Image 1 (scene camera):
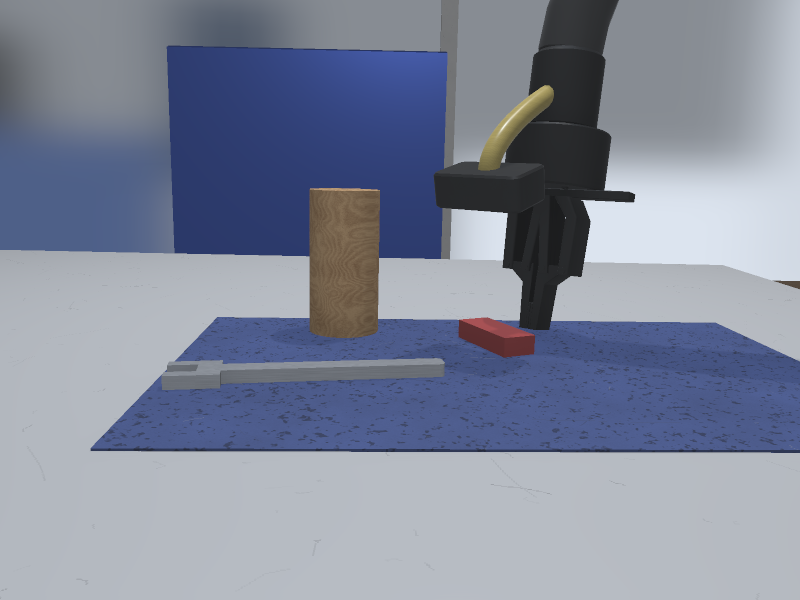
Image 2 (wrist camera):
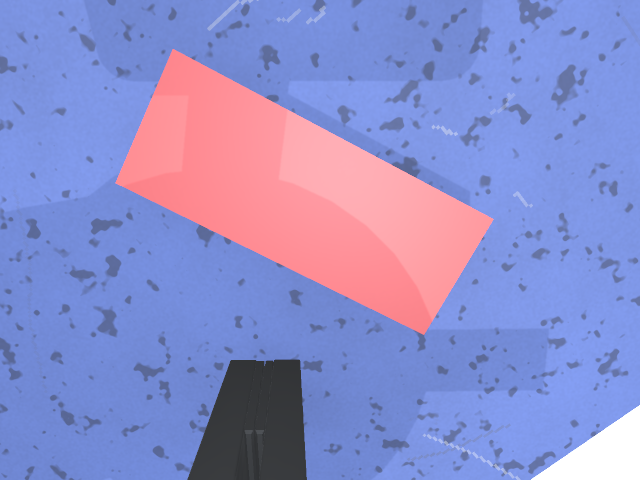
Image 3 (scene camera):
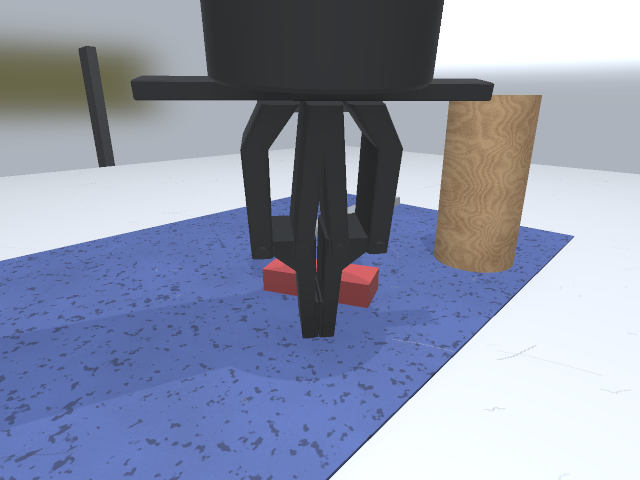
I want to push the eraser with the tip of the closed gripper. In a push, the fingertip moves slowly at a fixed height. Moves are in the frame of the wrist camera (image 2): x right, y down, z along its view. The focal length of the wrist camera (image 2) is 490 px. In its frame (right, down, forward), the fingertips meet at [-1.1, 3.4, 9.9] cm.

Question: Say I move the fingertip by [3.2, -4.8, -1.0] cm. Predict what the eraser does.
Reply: It slides, and turns counterclockwise by about 60° (seen from above).

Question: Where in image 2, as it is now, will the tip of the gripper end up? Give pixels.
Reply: [438, 159]

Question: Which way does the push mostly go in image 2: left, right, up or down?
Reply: up
